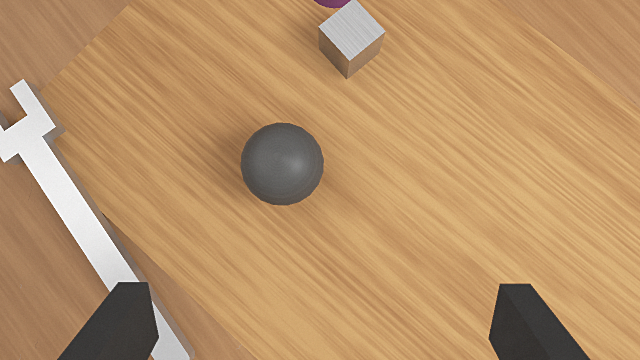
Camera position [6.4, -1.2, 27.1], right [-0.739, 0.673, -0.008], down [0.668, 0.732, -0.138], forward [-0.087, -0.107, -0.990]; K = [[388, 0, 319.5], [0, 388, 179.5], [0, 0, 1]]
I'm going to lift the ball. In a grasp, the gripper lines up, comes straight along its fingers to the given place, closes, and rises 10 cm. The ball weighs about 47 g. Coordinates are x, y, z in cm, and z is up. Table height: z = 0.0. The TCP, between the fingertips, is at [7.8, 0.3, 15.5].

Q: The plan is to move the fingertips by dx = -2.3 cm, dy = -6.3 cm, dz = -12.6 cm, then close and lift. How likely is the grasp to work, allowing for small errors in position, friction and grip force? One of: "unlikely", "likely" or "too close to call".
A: likely
